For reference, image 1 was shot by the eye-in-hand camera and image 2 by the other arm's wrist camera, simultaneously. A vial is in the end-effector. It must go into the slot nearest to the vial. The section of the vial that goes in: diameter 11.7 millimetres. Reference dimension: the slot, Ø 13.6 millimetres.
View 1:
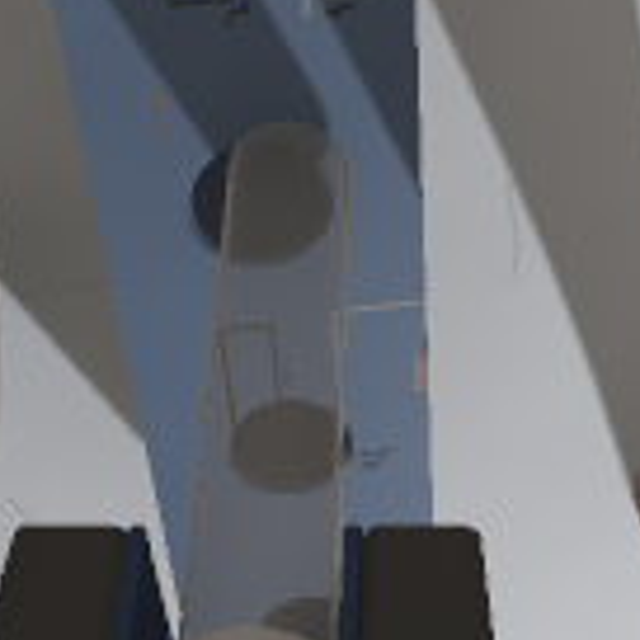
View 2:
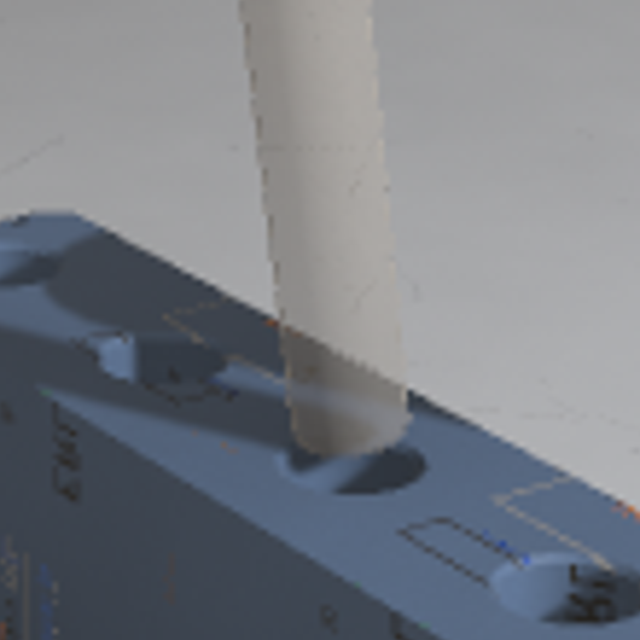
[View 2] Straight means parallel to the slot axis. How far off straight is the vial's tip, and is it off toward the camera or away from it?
2°, away from the camera

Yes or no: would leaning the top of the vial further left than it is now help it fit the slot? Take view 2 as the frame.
no

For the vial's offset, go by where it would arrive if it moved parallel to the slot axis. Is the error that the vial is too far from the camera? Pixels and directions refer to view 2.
Yes

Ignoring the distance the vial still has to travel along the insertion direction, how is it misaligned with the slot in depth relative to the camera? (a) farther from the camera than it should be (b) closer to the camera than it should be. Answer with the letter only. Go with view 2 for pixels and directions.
a
